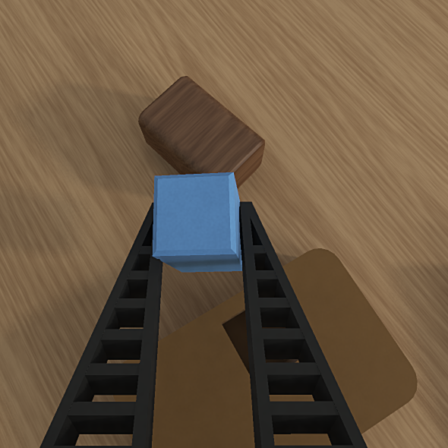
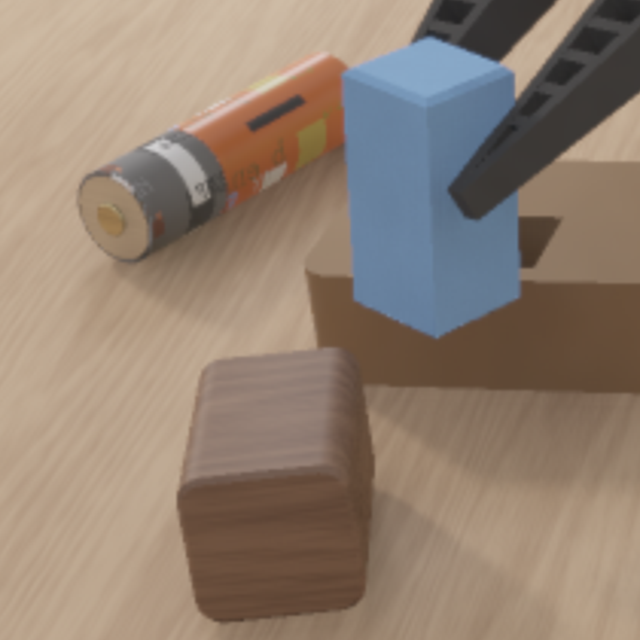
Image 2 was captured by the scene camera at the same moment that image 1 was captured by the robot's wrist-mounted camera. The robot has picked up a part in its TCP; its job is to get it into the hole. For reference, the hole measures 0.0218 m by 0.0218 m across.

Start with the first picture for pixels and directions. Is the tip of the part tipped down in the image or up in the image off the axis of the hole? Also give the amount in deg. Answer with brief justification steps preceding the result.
Tip at x=212, y=240
30 mm back along its center line: x=201, y=224
If it were straight, that would be at x=209, y=219
The difference has a component of 4.9 px down in the image
At about 3.48 px/mm, that's 4.9 / 3.48 = 1.4 mm
Its tail end leans asin(1.4 / 30) = 3° that way, so its tip points up in the image
=> 3 degrees up
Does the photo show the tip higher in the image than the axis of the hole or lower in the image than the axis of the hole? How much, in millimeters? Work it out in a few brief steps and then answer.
Tip at x=212, y=240, hole at x=266, y=336
Gap along the axis ≈ 4.6 mm
Pushed straight in, it lands at x=213, y=243
Its miss has a component of 92.8 px up in the image
Scale that way ≈ 3.06 px/mm
Offset = 92.8 / 3.06 = 30.3 mm
=> 30.3 mm higher
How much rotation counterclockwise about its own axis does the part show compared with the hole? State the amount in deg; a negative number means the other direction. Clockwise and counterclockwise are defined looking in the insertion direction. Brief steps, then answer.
Across its tip, its midline runs from x=186, y=241 to x=239, y=240
Matched to the hole, that would run from x=189, y=254 to x=235, y=227
So it's rolled about 29° clockwise
=> -29
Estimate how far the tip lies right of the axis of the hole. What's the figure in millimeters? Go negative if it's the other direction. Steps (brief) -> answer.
Tip at x=212, y=240, hole at x=266, y=336
Gap along the axis ≈ 4.6 mm
Pushed straight in, it lands at x=213, y=243
Its miss has a component of 51.0 px left
Scale that way ≈ 2.97 px/mm
Offset = 51.0 / 2.97 = 17.2 mm
=> -17.2
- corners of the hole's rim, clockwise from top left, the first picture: x=220, y=322, x=276, y=288, x=314, y=350, x=256, y=387
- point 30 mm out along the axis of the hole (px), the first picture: x=276, y=334
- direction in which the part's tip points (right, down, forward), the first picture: [0.13, 0.32, 0.94]
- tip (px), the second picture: x=437, y=303
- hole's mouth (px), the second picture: x=493, y=241
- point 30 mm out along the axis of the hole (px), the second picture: x=475, y=95
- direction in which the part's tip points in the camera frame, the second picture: [-0.03, 0.88, 0.47]
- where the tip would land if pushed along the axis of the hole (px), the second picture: x=440, y=326
